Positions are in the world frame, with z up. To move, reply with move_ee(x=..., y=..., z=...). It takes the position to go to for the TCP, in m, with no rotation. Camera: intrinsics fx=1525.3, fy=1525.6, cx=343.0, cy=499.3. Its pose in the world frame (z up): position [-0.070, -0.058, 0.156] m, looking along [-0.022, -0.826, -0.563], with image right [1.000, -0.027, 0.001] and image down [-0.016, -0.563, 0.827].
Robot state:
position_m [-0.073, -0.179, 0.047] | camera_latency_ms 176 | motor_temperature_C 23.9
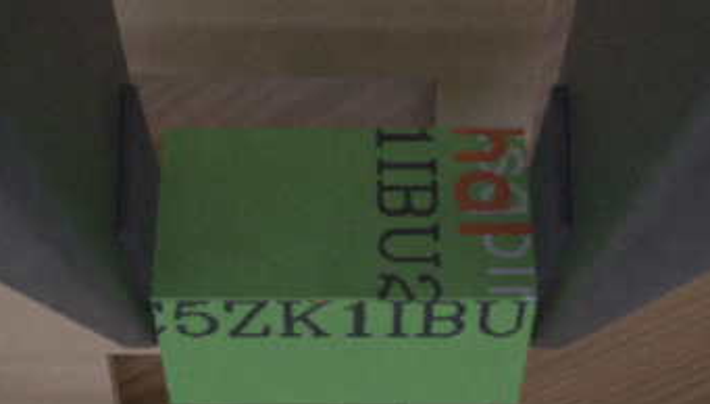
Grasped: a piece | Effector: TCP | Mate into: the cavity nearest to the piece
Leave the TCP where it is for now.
move_ee(x=-0.073, y=-0.179, z=0.047)
